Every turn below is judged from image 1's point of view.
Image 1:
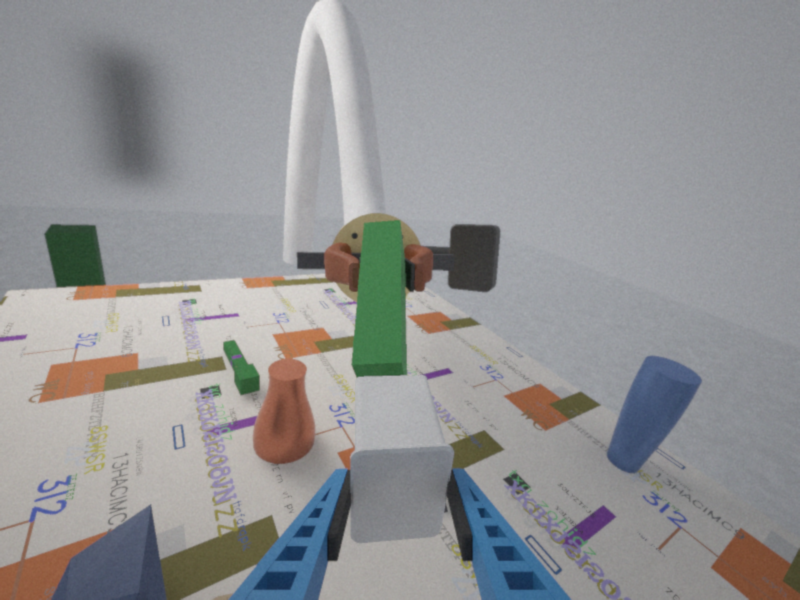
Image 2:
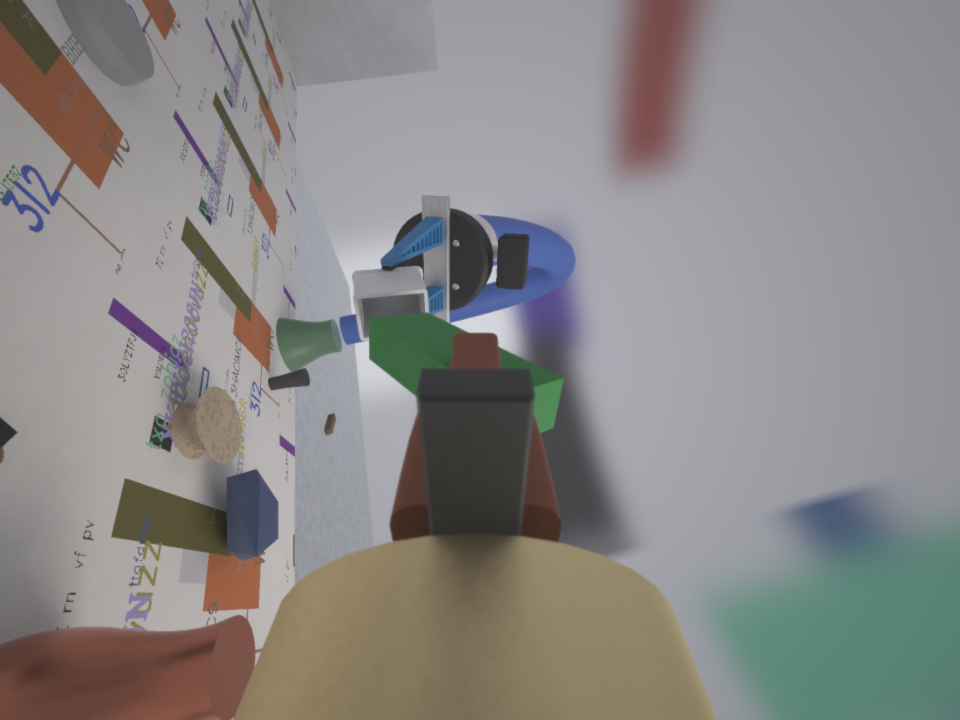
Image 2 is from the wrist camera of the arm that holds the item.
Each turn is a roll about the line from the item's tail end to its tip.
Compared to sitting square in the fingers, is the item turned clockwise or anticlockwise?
Anticlockwise
